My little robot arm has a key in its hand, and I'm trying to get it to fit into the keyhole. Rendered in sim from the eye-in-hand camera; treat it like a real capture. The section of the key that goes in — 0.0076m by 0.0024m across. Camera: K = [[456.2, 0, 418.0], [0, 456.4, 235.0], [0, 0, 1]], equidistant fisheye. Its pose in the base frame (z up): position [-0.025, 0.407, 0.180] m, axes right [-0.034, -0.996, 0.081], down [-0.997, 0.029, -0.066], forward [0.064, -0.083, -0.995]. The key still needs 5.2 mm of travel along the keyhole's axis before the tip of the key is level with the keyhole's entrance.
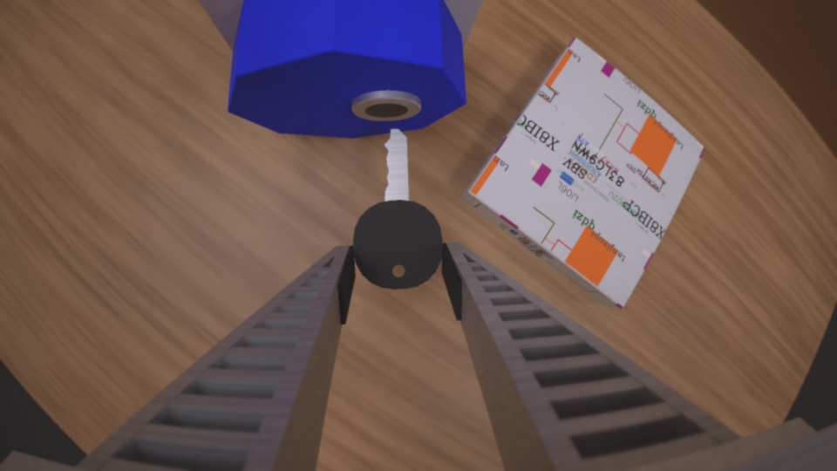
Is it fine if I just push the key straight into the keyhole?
No. Move the key 2 mm to the left and 4 mm nearer to the camera. Then slide it straight in.

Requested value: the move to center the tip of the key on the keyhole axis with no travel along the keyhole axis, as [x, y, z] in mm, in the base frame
[0.0, 2.5, 4.3]

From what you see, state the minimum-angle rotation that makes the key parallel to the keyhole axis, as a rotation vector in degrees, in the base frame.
[0, 1, 0]

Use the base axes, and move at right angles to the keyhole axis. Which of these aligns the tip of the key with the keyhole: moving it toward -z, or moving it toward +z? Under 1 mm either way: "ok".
+z

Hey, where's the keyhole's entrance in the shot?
(386, 110)

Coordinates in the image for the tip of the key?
(394, 130)

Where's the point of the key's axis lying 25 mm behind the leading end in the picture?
(396, 207)

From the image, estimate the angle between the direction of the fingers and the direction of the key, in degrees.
72

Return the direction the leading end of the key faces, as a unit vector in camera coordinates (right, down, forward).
[-0.03, -1.00, 0.05]

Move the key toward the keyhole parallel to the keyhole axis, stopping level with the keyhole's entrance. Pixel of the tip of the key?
(394, 114)
